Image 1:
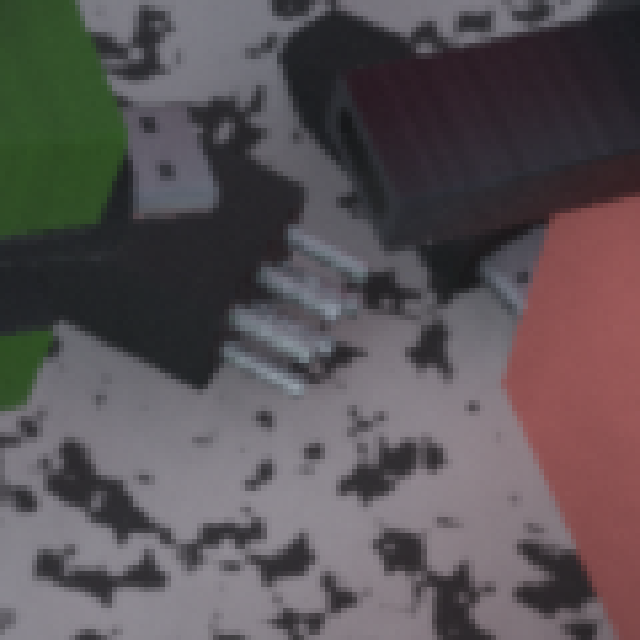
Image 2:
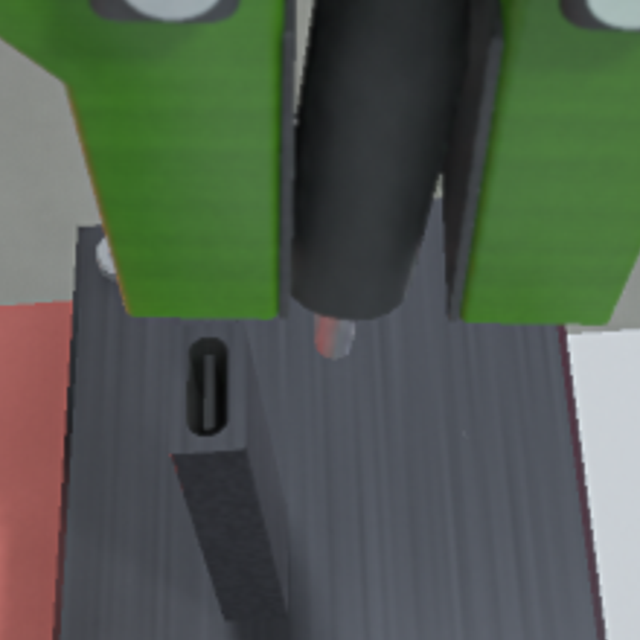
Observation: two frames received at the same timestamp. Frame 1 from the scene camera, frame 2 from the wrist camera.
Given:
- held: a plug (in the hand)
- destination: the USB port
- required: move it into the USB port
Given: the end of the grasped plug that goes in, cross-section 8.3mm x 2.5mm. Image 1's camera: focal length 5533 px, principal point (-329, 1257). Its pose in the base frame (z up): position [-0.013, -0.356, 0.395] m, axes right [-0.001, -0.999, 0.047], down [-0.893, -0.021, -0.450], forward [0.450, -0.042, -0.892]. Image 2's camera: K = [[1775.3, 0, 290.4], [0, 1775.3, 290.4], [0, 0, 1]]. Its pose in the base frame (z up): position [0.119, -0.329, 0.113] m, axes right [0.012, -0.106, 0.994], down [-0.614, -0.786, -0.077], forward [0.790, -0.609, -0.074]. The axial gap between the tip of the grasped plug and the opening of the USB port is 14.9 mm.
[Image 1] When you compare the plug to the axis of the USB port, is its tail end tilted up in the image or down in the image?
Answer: up
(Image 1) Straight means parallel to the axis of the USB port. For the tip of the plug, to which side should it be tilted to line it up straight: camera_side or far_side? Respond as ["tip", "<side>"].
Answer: ["tip", "camera_side"]
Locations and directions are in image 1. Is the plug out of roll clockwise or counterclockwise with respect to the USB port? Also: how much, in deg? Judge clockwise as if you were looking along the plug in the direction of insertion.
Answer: clockwise, 2°
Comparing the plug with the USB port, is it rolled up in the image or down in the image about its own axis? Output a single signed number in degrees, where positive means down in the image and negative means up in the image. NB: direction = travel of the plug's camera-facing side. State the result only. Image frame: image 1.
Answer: 2
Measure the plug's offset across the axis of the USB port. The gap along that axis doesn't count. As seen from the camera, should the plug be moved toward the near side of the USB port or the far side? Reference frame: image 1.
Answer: far
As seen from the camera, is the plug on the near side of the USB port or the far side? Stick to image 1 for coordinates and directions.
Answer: near
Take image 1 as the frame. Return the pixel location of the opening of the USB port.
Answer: (362, 163)
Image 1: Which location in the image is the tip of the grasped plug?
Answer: (196, 156)
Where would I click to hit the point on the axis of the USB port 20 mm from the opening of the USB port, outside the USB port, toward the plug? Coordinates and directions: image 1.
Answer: (84, 226)
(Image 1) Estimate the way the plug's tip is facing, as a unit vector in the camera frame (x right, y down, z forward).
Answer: [0.93, -0.14, 0.35]
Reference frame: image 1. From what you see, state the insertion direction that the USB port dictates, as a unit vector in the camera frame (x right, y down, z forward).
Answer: [0.95, -0.25, 0.17]
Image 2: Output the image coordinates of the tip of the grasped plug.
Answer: (332, 310)
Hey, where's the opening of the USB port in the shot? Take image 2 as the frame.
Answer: (207, 385)
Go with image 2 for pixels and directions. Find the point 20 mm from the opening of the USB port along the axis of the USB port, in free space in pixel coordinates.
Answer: (165, 230)
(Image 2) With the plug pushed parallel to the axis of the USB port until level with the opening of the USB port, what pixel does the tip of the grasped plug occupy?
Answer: (349, 421)
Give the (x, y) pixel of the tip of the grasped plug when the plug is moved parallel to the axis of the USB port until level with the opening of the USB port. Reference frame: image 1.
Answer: (409, 108)
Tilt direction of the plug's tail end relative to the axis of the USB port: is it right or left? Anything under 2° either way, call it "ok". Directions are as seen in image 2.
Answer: right
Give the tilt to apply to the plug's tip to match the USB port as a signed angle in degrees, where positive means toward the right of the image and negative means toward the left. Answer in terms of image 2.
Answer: +12°
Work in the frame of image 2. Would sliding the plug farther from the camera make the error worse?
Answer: No
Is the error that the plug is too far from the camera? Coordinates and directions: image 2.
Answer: No
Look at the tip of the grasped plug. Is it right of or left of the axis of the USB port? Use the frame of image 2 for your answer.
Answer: right
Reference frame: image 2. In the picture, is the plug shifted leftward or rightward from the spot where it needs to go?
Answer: It's shifted rightward.
